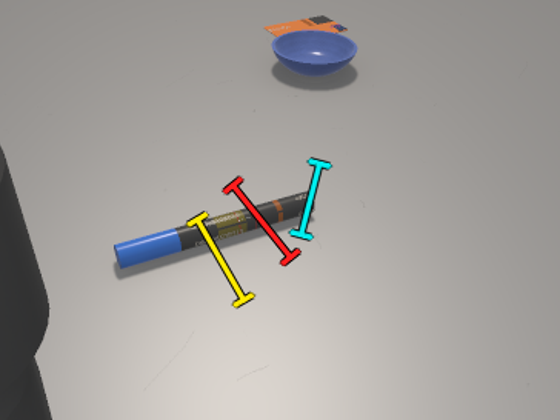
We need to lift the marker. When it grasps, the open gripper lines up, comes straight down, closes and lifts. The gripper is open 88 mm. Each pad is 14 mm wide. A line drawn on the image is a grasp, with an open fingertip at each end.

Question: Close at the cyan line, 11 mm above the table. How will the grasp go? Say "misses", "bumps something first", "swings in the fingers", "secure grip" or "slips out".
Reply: slips out
